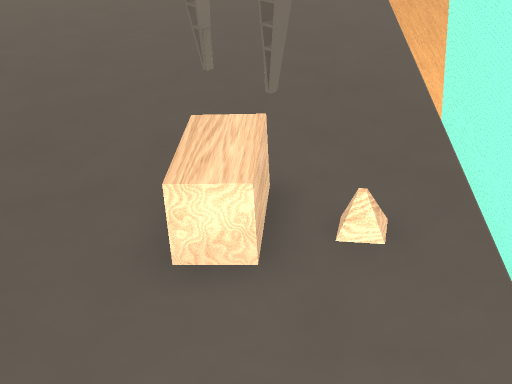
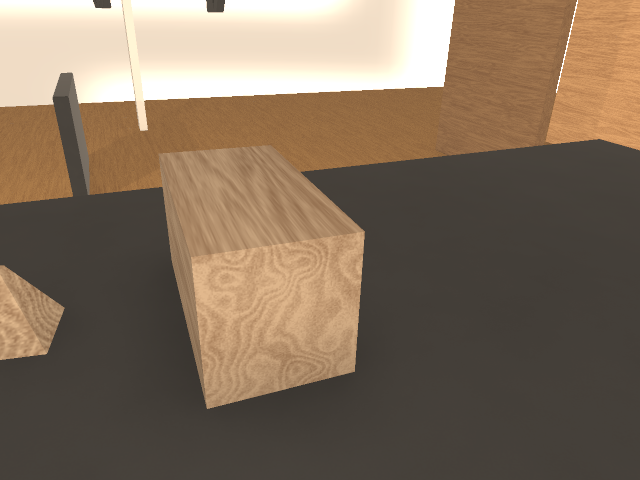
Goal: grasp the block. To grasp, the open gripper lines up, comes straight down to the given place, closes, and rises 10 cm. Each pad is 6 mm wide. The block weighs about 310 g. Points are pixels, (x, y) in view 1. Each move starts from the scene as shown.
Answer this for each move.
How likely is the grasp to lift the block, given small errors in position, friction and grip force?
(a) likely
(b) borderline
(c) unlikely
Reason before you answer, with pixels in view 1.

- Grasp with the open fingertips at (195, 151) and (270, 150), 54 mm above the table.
Way in: a finger hits the block at (191, 138).
Answer: c

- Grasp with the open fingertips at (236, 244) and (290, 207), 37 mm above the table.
Way in: clear.
Between the pads: nothing. They close 6 mm to the side of it.
Answer: c
